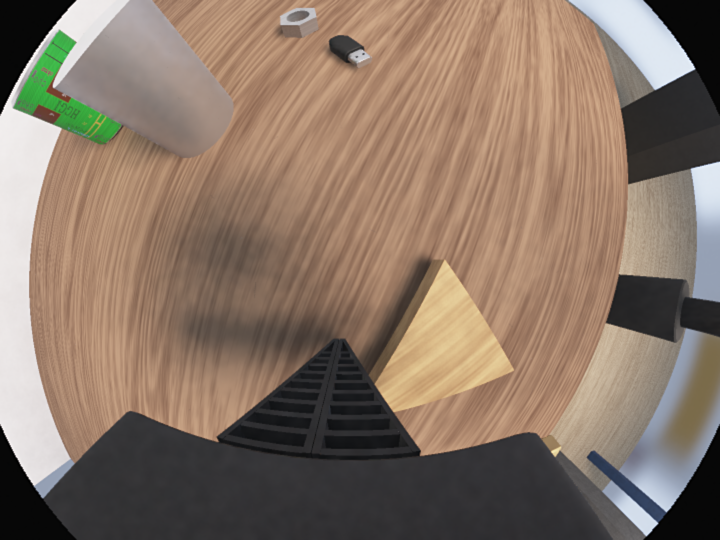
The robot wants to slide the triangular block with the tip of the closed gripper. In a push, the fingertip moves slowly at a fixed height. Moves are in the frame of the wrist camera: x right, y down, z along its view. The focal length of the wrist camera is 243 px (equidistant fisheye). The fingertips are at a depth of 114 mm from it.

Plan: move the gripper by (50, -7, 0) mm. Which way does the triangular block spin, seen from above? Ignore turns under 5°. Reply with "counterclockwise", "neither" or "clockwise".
clockwise

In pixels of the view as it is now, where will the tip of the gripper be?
(439, 329)
